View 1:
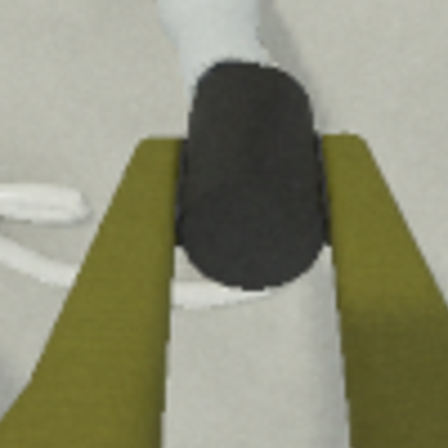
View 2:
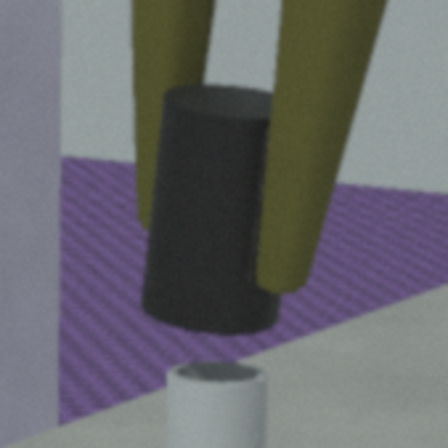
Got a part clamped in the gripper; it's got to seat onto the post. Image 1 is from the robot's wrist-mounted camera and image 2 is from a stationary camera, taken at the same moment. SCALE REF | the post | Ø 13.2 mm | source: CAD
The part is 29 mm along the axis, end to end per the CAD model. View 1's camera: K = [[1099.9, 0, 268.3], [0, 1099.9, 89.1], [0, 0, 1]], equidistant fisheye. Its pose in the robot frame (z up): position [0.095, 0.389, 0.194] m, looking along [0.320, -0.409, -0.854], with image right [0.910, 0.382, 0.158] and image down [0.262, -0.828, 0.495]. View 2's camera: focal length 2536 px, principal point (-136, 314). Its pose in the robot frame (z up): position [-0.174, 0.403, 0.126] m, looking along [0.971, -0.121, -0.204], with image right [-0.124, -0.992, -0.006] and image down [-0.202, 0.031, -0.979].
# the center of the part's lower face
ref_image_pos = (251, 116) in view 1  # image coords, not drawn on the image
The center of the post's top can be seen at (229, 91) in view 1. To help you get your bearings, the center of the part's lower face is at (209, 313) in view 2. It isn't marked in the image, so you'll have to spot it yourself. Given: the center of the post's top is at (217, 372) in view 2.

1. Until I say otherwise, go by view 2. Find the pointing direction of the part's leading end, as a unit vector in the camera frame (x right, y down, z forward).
[-0.07, 0.95, 0.31]
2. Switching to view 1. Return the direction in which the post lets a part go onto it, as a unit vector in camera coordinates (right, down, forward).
[-0.16, -0.50, 0.85]
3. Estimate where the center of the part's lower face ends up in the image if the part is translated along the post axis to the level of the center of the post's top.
(243, 90)
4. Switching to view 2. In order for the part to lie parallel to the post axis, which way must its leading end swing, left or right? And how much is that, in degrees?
Right, 5 degrees
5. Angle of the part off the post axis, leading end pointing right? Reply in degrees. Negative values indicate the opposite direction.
-5
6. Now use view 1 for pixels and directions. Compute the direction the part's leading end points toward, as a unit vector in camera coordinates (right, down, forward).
[-0.02, -0.51, 0.86]
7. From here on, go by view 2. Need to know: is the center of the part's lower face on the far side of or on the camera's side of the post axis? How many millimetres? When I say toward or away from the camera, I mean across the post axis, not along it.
Far side, 1.8 mm
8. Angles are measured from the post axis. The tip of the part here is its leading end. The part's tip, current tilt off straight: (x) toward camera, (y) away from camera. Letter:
y
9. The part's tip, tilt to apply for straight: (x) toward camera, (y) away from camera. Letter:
x
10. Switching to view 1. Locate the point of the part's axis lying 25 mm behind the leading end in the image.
(252, 219)
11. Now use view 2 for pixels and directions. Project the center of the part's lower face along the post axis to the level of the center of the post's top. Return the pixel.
(208, 369)
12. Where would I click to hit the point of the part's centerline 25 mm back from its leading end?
(231, 128)
